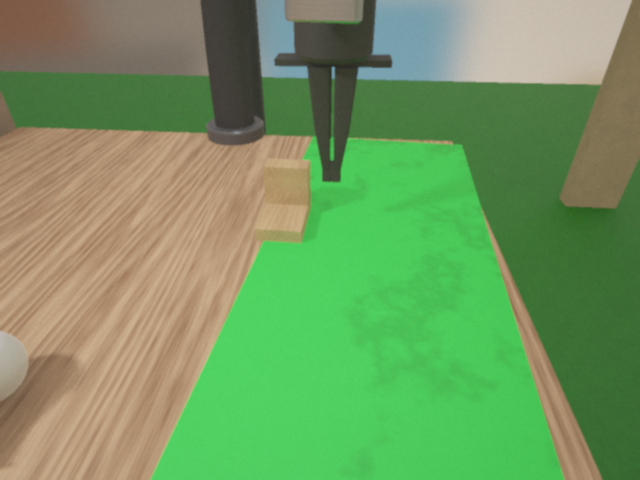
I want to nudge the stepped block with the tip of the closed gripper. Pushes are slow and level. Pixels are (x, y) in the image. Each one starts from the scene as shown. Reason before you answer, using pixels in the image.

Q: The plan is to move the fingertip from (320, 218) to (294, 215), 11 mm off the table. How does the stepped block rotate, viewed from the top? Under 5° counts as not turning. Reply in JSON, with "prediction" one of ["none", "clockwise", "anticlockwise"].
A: Center of mass: (286, 200)
Looking along the push, its line passes 12 mm left of the center of mass.
Pushing on the left turns it clockwise.
Answer: {"prediction": "clockwise"}

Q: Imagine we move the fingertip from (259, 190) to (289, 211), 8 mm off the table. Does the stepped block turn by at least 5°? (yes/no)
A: Center of mass: (286, 200)
Looking along the push, its line passes 1 mm left of the center of mass.
That leaves almost no lever to turn it.
Answer: no

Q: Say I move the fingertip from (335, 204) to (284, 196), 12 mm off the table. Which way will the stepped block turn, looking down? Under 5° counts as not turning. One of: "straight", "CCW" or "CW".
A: Center of mass: (286, 200)
Looking along the push, its line passes 22 mm right of the center of mass.
Pushing on the right turns it counterclockwise.
Answer: CCW

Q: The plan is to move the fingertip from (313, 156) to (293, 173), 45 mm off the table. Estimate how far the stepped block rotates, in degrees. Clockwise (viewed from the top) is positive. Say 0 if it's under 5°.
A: Center of mass: (286, 200)
The line of the push goes through the center of mass.
That leaves almost no lever to turn it.
Answer: 0

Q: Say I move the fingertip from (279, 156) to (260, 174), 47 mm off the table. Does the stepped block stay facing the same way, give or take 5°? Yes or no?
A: Center of mass: (286, 200)
Looking along the push, its line passes 28 mm right of the center of mass.
Pushing on the right turns it counterclockwise.
Answer: No

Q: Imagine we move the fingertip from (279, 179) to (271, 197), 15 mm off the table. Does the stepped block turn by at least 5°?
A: Center of mass: (286, 200)
Looking along the push, its line passes 20 mm right of the center of mass.
Pushing on the right turns it counterclockwise.
Answer: Yes
